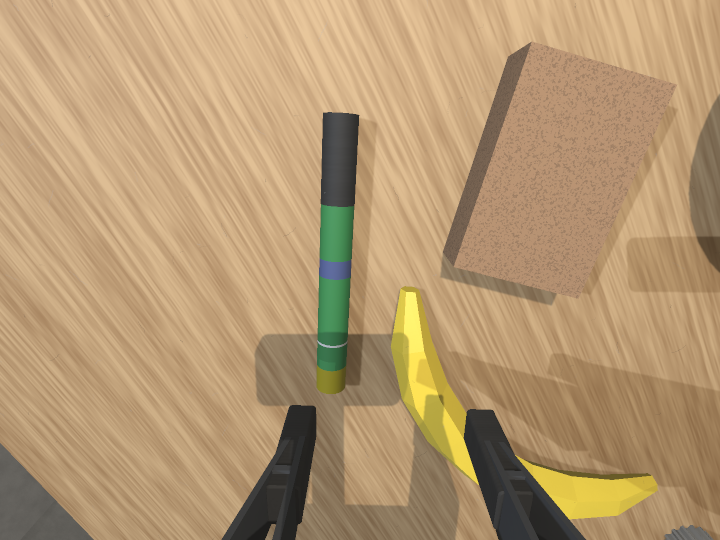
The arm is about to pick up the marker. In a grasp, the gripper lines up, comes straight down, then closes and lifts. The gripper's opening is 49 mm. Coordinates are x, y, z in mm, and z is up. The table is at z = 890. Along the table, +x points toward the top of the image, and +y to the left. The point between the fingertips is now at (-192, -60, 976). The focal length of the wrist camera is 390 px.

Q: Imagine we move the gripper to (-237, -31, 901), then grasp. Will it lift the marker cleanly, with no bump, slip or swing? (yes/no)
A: no
